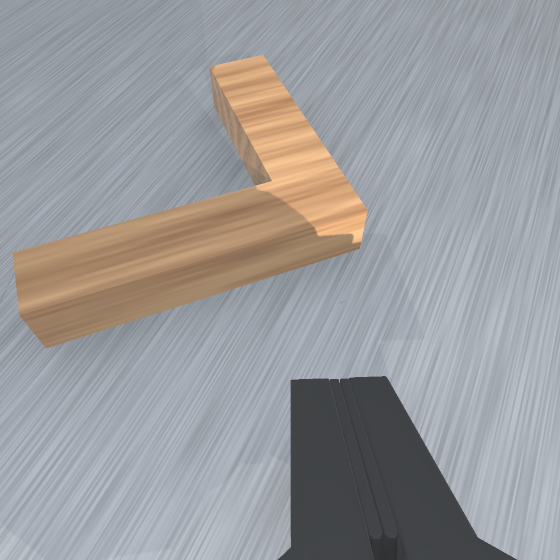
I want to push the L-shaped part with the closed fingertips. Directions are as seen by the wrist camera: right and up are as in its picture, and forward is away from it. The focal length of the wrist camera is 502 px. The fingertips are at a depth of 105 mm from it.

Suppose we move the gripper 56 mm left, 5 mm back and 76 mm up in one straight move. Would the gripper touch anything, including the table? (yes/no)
no

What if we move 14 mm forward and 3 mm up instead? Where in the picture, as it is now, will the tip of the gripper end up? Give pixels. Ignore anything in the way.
(331, 397)
